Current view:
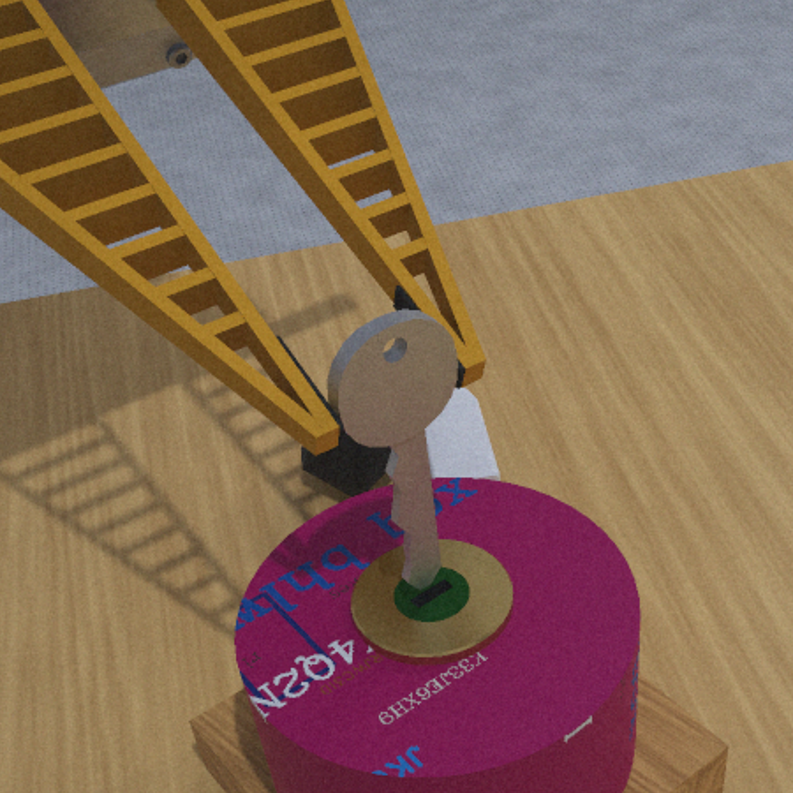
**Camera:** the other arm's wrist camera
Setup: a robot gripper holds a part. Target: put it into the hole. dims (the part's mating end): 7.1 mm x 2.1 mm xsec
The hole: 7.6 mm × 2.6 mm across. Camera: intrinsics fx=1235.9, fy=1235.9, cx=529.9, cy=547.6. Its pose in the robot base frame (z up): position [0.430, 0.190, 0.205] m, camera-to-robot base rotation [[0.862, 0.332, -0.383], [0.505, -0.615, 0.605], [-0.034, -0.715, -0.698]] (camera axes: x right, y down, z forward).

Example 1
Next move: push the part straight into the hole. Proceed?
Not yet. Roll the part 3 degrees anticlockwise, as seen from its top. Shift the part 1.4 mm to the right and 0.8 mm toward the viewer. Then push it straight in.
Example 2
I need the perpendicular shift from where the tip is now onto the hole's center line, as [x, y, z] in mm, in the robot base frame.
[1.6, 0.3, 0.0]
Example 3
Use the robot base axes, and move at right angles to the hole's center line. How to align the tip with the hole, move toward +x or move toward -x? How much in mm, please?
+x, 1.6 mm
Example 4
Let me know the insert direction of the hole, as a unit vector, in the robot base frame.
[0.00, 0.00, -1.00]
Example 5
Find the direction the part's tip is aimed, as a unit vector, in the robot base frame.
[0.00, 0.00, -1.00]
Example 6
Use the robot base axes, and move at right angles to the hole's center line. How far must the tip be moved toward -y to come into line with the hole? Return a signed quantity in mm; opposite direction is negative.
-0.3
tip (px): (422, 583)
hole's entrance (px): (431, 593)
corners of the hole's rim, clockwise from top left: (409, 600), (444, 579), (453, 587), (418, 608)
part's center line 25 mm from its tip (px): (406, 472)
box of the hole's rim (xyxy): [409, 579, 453, 608]
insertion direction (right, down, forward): [0.03, 0.72, 0.70]
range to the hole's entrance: 21.2 cm
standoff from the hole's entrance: 2.0 mm
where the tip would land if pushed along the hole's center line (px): (423, 591)
